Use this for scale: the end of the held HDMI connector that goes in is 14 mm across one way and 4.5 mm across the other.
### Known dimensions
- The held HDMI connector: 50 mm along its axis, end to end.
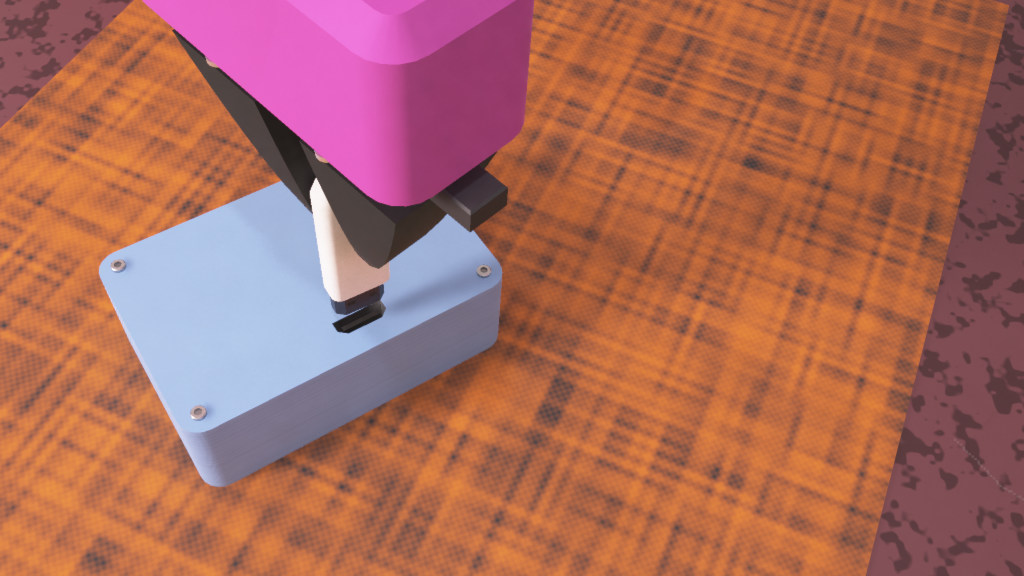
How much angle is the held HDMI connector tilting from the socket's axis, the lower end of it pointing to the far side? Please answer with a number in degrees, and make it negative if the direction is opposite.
-1

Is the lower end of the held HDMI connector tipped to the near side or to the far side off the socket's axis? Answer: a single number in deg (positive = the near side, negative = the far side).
1

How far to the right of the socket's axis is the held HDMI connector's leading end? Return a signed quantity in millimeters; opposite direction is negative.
0.2

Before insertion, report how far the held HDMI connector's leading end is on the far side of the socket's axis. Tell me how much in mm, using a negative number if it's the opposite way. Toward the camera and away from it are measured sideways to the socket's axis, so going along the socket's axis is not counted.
0.2

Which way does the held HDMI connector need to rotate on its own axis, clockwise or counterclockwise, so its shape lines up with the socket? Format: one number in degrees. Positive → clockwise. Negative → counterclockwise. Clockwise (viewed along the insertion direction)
-2
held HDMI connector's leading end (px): (359, 302)
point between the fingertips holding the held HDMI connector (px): (347, 234)
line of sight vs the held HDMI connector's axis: 36°
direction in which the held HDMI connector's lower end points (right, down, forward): [-0.05, 0.60, 0.80]
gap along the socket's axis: 7.2 mm
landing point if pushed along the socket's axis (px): (361, 317)
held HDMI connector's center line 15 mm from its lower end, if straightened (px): (355, 268)
